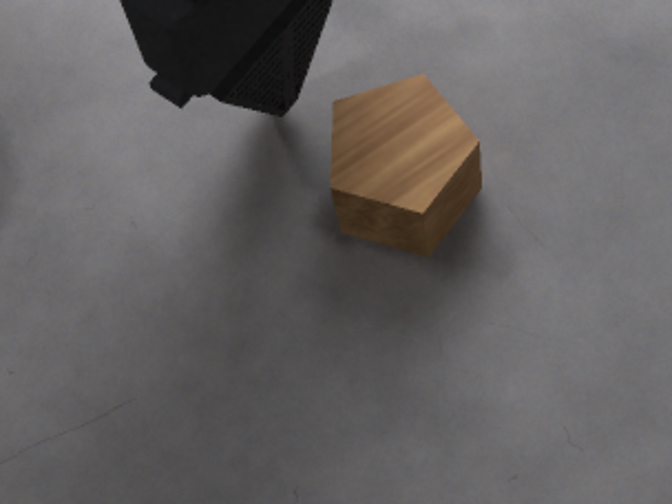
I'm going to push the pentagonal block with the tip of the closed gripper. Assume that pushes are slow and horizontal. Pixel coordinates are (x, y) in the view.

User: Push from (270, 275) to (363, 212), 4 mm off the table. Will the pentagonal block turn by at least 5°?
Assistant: No.
